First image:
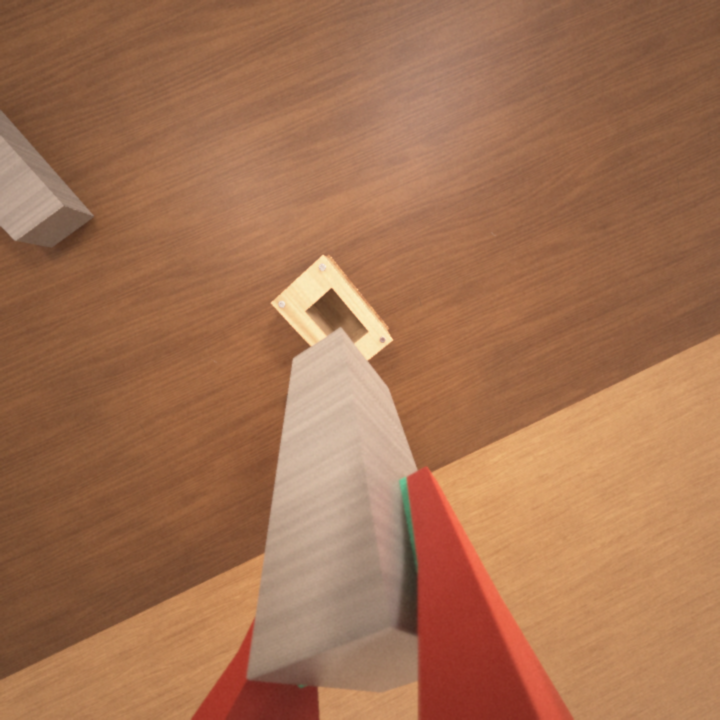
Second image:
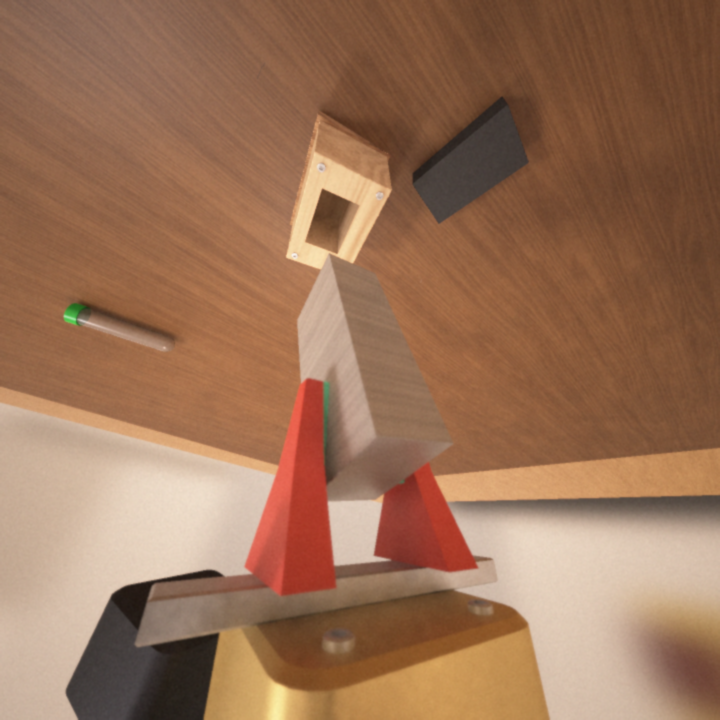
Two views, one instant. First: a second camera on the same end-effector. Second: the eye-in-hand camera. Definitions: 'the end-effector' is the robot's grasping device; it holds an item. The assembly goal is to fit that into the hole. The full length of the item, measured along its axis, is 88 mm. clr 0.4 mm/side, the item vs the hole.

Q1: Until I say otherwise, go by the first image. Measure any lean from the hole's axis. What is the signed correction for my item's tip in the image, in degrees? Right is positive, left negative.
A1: 6°
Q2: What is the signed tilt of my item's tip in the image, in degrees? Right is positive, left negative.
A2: -6°
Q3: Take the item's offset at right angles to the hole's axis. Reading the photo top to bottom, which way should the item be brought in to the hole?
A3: Toward the top
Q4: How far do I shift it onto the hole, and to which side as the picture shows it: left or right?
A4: 6.7 mm to the left
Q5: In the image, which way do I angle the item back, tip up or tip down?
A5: Tip down
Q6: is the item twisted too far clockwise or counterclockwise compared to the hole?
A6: clockwise
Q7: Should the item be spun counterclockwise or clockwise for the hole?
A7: Counterclockwise
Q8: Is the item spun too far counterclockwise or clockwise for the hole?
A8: Clockwise
